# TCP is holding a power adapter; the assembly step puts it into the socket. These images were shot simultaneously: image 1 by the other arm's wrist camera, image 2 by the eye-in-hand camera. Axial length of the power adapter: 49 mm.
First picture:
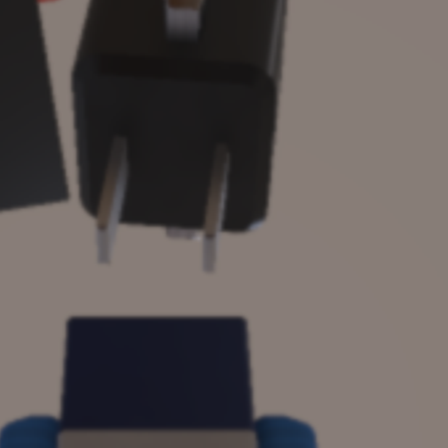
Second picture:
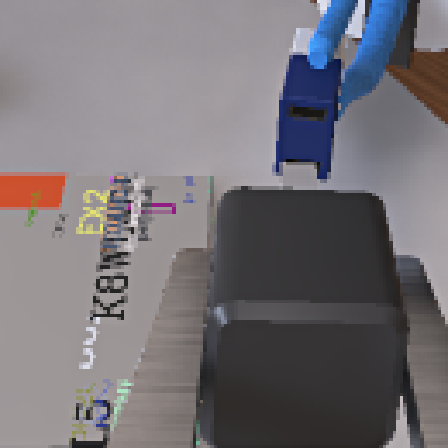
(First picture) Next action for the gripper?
Swing the power adapter's tail end 7 deg left and 8 deg away from the camera, pivoting on its tip. Then guide it straight in.

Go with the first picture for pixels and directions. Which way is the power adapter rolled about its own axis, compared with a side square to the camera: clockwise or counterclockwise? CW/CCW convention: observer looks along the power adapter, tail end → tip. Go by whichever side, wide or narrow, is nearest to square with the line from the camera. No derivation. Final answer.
Clockwise
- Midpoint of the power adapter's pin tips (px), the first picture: (155, 251)
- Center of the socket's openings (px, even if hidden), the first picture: (157, 354)
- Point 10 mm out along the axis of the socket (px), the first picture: (157, 296)
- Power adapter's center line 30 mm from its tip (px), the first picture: (183, 90)
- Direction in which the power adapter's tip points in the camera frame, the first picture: [-0.12, 0.79, -0.60]
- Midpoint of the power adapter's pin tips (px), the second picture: (295, 196)
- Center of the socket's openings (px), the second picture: (304, 139)
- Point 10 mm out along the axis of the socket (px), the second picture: (299, 169)
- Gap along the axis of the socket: 18.1 mm
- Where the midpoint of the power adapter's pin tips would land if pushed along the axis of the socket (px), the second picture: (305, 140)
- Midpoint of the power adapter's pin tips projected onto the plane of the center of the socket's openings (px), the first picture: (155, 352)
